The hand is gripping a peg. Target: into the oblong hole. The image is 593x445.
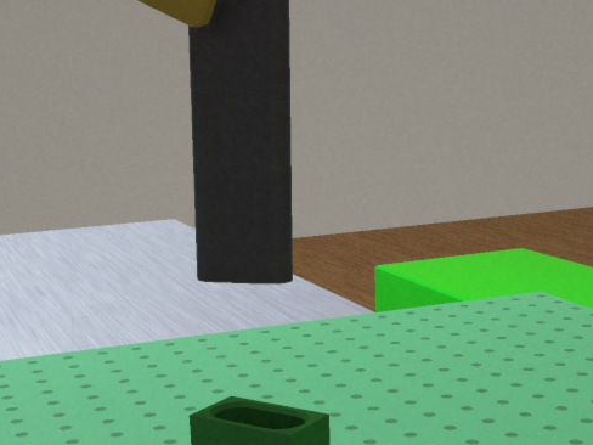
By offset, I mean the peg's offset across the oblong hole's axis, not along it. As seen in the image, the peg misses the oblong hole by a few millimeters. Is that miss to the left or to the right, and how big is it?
To the left, 1.5 mm
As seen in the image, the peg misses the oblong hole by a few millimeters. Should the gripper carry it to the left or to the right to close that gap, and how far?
To the right, 1.5 mm
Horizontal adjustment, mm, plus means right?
1.5 mm
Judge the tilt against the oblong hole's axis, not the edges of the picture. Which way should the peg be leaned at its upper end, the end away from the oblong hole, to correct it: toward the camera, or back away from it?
Toward the camera
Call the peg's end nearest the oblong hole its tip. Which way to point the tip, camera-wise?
Away from the camera.
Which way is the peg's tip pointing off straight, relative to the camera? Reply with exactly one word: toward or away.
toward
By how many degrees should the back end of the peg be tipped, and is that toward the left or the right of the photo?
2°, toward the left.
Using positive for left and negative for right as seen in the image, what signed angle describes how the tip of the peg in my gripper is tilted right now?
2°
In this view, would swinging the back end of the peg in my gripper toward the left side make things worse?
No
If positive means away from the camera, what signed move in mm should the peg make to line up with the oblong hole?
-1.2 mm
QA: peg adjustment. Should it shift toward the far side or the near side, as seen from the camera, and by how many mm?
Near side, 1.2 mm
